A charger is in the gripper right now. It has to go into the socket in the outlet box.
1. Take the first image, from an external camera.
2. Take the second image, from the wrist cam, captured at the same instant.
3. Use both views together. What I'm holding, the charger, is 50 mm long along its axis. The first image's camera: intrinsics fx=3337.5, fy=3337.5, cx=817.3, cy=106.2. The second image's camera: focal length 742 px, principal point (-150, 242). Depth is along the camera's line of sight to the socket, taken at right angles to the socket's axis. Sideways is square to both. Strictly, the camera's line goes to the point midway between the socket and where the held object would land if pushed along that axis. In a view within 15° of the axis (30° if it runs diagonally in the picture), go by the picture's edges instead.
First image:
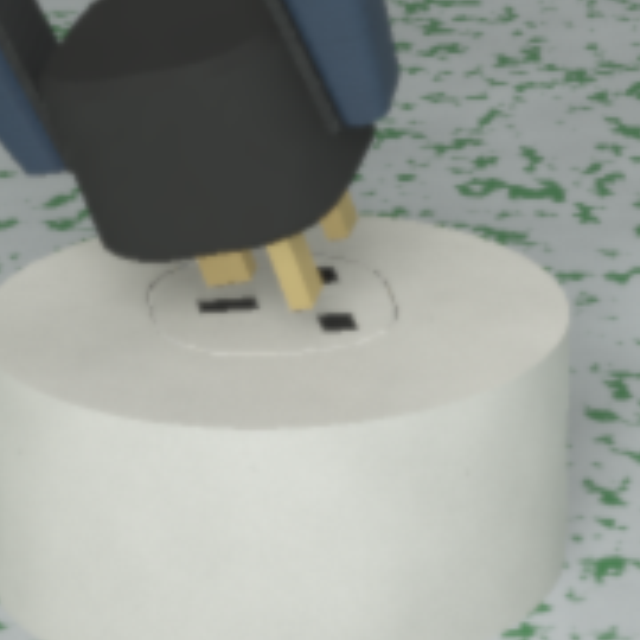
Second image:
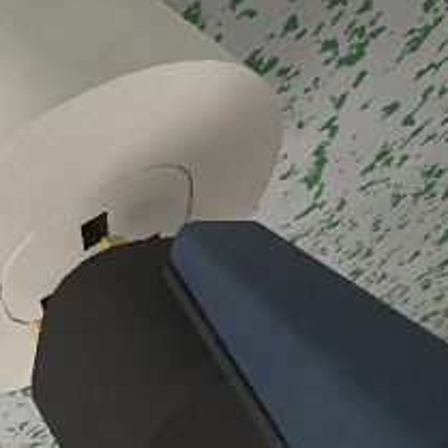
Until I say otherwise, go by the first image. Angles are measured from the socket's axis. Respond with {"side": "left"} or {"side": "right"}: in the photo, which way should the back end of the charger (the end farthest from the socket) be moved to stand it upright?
{"side": "right"}
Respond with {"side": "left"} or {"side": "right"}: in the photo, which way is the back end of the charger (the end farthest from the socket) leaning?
{"side": "left"}
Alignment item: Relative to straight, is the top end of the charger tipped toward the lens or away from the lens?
The top end is tipped 7° toward the lens.
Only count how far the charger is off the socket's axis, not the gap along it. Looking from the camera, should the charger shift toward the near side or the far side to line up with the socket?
Far side
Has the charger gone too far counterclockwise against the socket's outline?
No
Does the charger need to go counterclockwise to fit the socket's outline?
Yes
